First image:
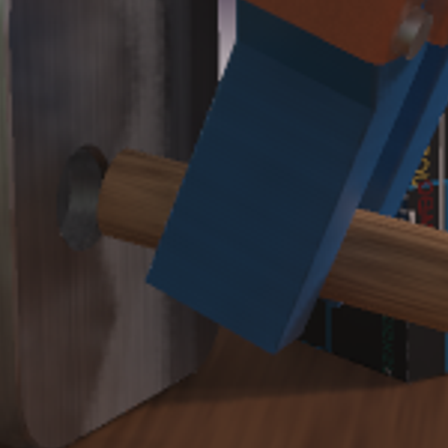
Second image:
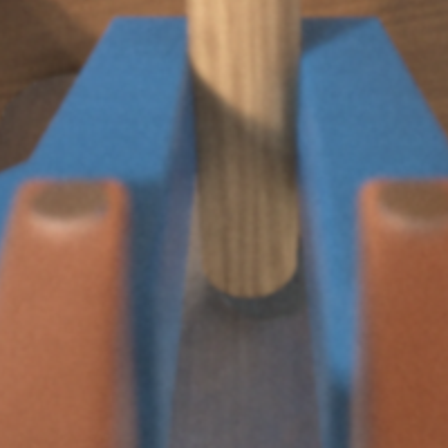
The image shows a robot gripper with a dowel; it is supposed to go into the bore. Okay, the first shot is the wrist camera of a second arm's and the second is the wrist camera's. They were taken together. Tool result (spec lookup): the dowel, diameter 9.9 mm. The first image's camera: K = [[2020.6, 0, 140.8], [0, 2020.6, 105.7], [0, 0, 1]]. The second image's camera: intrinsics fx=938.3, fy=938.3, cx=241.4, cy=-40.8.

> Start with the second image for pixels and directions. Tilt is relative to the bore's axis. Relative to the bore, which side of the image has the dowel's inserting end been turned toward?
Right

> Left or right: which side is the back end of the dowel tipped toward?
Left

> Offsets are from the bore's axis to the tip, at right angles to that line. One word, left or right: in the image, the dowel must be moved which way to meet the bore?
right

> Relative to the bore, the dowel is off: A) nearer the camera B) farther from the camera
A

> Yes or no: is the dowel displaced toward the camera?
Yes

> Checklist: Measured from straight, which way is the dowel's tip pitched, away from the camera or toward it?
The tip is pitched 10° toward the camera.
